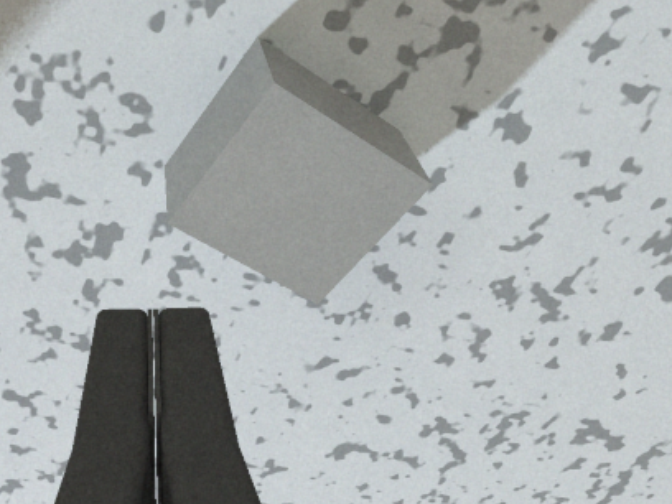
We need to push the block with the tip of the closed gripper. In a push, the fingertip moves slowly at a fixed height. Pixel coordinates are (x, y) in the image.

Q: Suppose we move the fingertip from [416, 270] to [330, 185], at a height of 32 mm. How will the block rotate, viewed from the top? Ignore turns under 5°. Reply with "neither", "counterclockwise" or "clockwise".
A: counterclockwise
